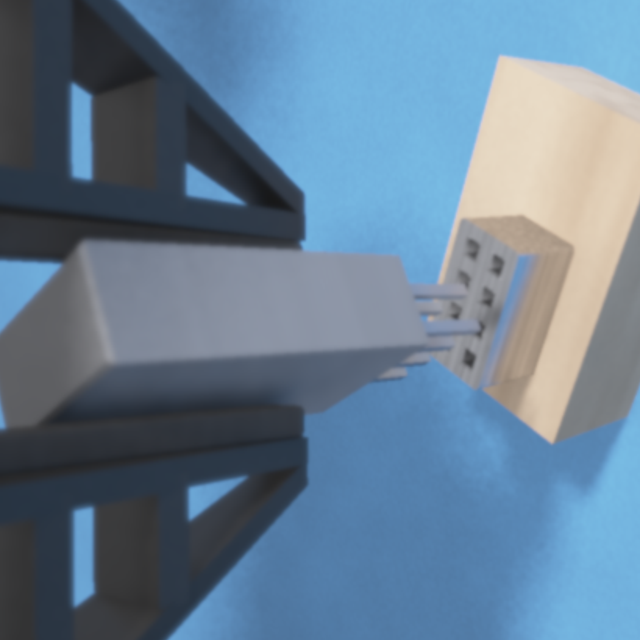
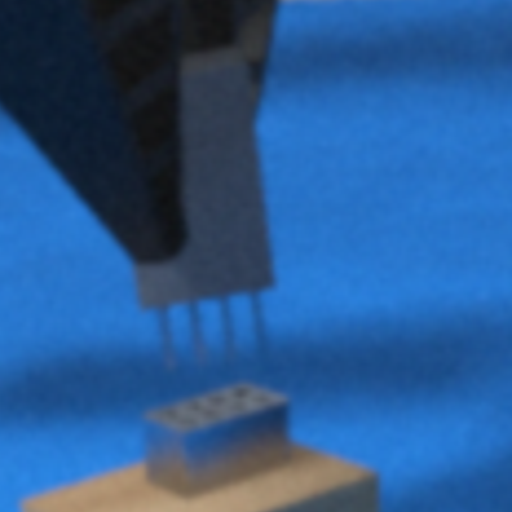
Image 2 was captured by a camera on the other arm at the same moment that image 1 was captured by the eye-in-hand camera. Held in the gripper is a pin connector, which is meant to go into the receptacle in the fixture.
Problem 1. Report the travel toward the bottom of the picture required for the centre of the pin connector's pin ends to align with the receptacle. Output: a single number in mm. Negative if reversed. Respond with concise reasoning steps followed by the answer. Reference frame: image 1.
Tip at (431, 333), receptacle at (469, 304)
Gap along the axis ≈ 5.6 mm
Pushed straight in, it lands at (474, 325)
Its miss has a component of 21.2 px toward the bottom of the picture
Scale that way ≈ 10.18 px/mm
Offset = 21.2 / 10.18 = 2.1 mm
So: -2.1
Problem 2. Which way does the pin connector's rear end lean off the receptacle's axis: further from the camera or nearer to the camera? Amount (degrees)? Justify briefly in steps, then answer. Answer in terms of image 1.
If it were straight, the pin connector would be seen about 49° from end-on
It's seen about 46° from end-on
Its rear end leans 49 - 46 = 3° nearer to the camera, so its tip points further from the camera
So: 3° nearer
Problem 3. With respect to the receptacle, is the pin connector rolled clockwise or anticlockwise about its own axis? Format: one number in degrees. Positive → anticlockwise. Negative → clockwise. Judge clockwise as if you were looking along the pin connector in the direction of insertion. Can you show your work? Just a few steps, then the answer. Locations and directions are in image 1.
Across its tip, its midline runs from (424, 311) to (439, 355)
Matched to the receptacle, that would run from (416, 321) to (447, 345)
So it's rolled about 36° clockwise
So: -36
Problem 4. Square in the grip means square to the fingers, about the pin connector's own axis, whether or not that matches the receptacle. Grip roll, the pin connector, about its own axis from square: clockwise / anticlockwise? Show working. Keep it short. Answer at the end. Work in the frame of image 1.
Across its tip, its midline runs from (424, 311) to (439, 355)
Square in the fingers, that would run from (431, 309) to (432, 357)
So it's rolled about 24° anticlockwise
So: anticlockwise
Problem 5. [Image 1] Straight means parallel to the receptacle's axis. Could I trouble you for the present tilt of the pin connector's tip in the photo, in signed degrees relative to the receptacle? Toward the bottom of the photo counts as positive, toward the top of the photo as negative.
+6°
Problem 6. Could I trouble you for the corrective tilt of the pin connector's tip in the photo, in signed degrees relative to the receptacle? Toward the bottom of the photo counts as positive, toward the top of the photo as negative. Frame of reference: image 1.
-6°
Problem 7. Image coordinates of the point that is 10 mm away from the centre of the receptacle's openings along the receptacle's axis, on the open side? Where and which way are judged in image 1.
(388, 317)
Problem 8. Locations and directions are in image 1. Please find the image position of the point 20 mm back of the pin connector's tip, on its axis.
(238, 343)
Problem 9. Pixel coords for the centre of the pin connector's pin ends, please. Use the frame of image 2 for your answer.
(216, 355)
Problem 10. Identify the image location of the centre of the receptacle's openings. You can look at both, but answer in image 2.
(215, 407)
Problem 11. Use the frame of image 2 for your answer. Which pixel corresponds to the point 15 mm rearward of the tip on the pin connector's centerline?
(198, 231)
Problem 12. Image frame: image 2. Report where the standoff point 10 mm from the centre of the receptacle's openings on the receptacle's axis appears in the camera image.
(211, 323)
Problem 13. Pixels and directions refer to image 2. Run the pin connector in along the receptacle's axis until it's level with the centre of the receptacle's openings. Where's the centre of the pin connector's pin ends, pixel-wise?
(218, 401)
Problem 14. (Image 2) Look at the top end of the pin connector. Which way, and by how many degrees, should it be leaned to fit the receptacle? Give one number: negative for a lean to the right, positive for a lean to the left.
-5°
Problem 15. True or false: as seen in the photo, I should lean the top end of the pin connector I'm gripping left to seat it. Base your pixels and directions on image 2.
False
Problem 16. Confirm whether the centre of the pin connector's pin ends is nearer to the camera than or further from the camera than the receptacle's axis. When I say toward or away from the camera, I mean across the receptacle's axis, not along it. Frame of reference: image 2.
further
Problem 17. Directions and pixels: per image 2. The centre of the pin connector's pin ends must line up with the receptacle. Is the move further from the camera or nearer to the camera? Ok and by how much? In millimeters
2.1 mm nearer
